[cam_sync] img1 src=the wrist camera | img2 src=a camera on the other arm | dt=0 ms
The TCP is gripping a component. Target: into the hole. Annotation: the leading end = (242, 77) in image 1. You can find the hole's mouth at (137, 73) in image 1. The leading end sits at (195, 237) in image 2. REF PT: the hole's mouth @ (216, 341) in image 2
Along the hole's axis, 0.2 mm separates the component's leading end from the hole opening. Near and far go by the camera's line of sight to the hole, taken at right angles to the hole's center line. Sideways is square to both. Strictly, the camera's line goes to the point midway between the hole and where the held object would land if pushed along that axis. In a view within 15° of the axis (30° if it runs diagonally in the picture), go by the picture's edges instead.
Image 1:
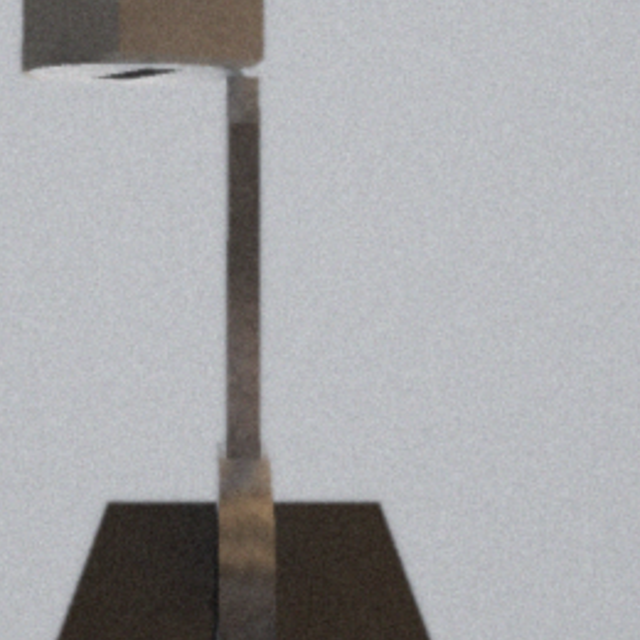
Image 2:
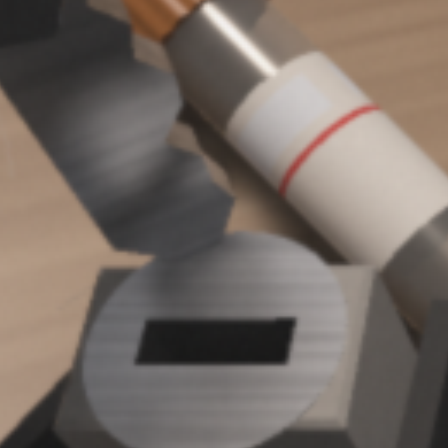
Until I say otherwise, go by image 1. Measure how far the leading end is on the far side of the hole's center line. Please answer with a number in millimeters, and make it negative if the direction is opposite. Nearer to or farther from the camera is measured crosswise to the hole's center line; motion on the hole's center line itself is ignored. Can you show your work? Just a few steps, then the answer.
Image 1: leading end at (242, 77), hole at (137, 73)
Image 2: leading end at (195, 237), hole at (216, 341)
Let g be the gap along the axis, d the offset away from image 1's camera, and s the offset to the right in image 1
s ≈ 6.4 mm
In image 1 it looks 0.2 mm out along the axis: 1.0 g + 0.09 d = 0.2
In image 2 it looks 1.9 mm across the axis (right is positive): 0.99 d + 0.17 s = 1.9
Solving: g = 0.1 mm, d = 0.8 mm
Final answer: +0.8
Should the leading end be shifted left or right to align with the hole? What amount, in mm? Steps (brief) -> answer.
Leading end at (242, 77), hole at (137, 73)
Gap along the axis ≈ 0.2 mm
Pushed straight in, it lands at (242, 75)
Its miss has a component of 105.0 px right
Scale that way ≈ 16.39 px/mm
Offset = 105.0 / 16.39 = 6.4 mm
Final answer: Left, 6.4 mm
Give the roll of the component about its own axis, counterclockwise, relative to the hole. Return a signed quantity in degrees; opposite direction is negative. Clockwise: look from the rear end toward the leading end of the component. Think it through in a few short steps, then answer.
Across its leading end, its midline runs from (226, 77) to (258, 77)
Matched to the hole, that would run from (228, 76) to (256, 78)
So it's rolled about 29° counterclockwise
Final answer: +29
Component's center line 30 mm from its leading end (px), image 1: (242, 575)
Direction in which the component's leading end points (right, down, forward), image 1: [0.00, -1.00, 0.07]
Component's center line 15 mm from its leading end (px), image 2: (87, 63)
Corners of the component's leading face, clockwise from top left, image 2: (170, 232), (209, 215), (221, 243), (181, 260)
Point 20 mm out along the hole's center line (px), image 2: (62, 108)
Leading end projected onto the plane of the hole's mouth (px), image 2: (196, 239)
